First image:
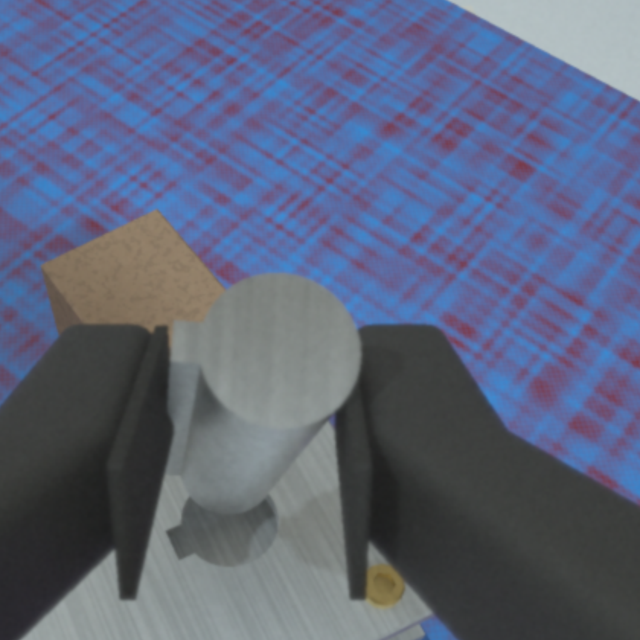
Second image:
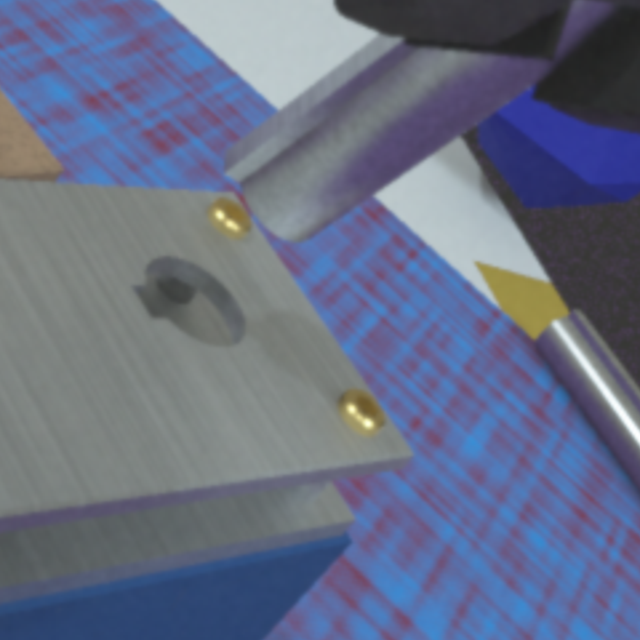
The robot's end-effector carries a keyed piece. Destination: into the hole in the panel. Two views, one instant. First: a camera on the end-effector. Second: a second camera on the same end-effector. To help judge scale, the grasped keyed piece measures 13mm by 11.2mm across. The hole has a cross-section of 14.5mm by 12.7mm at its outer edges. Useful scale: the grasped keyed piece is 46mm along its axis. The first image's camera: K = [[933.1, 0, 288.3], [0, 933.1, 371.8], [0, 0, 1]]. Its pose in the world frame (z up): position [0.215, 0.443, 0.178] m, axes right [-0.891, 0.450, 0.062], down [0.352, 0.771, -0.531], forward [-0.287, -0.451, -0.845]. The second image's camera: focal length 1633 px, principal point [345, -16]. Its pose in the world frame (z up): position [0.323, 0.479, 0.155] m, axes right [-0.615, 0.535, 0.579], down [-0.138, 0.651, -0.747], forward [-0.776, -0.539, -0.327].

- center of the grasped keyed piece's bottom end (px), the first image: [228, 465]
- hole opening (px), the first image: [229, 520]
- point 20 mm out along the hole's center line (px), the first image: [231, 449]
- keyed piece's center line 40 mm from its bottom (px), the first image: [270, 372]
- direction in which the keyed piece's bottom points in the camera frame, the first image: [-0.14, 0.27, 0.95]
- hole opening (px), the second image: [195, 300]
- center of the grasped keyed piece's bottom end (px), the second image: [280, 193]
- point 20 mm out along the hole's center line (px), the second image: [304, 166]
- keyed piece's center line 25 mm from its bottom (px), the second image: [453, 68]
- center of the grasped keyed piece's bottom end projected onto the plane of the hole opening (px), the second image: [193, 301]
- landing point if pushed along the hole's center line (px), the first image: [227, 521]

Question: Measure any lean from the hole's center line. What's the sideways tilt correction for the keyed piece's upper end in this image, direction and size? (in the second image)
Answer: Left, 12°

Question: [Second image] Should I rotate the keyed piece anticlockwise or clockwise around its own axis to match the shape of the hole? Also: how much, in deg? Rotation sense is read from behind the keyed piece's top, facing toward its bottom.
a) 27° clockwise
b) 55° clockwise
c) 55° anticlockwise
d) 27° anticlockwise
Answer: d

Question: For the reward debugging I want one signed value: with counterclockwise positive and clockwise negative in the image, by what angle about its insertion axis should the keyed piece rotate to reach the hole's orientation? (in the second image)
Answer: 27°

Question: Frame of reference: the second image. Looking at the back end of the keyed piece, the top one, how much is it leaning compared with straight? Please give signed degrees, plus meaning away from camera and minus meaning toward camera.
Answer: -12°

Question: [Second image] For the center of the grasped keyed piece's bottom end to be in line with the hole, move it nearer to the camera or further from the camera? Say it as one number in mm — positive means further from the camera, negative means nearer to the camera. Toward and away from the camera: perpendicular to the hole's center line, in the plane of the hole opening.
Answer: 0.3

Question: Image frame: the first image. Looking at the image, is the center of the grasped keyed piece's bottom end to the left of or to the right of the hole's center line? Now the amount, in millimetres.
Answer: left, 0.3 mm
